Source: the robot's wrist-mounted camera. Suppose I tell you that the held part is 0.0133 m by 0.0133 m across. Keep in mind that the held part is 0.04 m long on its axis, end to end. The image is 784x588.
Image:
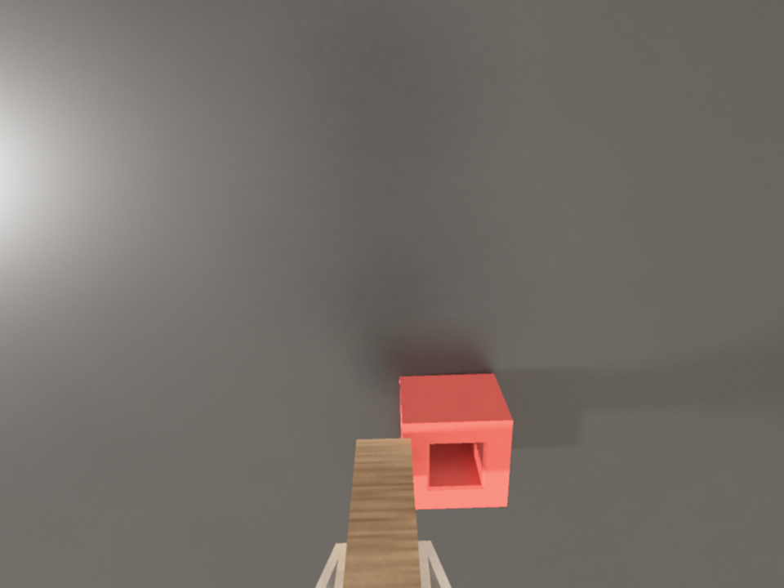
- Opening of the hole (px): (456, 466)
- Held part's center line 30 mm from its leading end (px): (383, 567)
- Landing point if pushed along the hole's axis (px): (384, 456)
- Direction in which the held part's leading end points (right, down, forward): [-0.01, -0.36, 0.93]
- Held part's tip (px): (384, 460)

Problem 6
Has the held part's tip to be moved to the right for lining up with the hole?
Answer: Yes

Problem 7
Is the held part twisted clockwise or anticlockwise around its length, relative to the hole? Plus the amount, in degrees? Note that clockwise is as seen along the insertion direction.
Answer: 0.0 degrees

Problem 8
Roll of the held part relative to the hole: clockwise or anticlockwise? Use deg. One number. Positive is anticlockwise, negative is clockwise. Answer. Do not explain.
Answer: 0.0
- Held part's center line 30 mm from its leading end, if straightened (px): (383, 567)
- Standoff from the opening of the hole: 1.5 mm

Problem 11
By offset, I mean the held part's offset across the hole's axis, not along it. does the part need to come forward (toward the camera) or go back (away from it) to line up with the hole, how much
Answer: back, 5.2 mm

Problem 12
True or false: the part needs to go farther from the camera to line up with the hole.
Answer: True
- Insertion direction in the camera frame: [-0.01, -0.36, 0.93]
